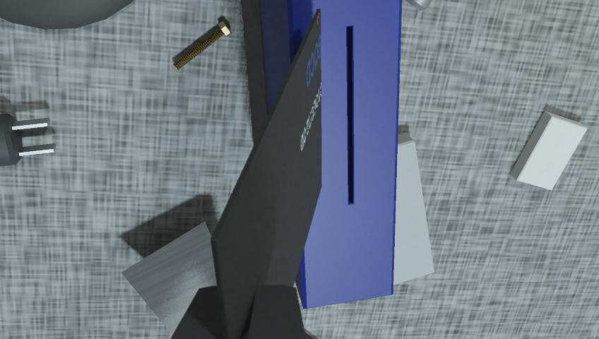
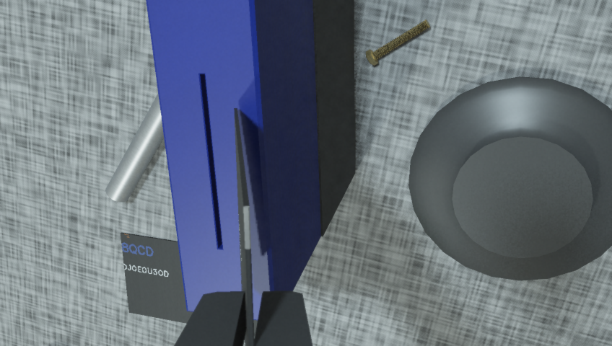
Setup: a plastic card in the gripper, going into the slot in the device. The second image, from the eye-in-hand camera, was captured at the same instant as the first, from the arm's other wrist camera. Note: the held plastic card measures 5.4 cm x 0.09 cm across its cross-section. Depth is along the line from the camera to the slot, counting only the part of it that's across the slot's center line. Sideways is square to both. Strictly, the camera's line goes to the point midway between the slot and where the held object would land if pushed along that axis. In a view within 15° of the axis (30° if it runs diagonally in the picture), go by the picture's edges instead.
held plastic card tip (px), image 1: x=319, y=104
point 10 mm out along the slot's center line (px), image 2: x=197, y=180
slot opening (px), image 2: x=211, y=166
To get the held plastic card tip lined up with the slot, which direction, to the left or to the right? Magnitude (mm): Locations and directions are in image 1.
right, 10.1 mm
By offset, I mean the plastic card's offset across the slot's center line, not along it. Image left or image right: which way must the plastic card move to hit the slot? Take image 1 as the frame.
Image right
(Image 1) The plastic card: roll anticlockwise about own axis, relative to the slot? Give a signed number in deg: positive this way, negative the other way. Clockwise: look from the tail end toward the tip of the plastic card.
-1
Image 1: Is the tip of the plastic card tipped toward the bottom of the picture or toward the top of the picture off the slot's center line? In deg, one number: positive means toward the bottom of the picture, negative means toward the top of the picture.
-8
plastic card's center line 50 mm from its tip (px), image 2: x=245, y=275
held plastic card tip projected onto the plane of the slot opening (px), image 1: x=315, y=98
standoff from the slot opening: 5.1 mm
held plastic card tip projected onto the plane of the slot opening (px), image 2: x=245, y=194
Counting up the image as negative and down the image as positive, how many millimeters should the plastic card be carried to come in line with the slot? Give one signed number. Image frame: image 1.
+7.8 mm
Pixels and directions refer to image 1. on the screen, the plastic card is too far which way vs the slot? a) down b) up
b
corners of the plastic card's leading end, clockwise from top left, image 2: x=234, y=113, x=237, y=113, x=244, y=285, x=241, y=285
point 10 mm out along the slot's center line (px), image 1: x=360, y=135
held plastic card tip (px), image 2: x=239, y=202
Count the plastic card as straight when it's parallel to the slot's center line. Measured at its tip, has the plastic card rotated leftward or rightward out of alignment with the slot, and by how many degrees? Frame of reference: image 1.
Rightward, 22°
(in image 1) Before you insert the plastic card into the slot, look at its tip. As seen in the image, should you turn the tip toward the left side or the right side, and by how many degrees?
The left side, 22 degrees
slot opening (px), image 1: x=350, y=121
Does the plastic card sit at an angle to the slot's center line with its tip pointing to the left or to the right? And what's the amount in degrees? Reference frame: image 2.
left, 11°
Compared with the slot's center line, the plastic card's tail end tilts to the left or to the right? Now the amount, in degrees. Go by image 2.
right, 11°
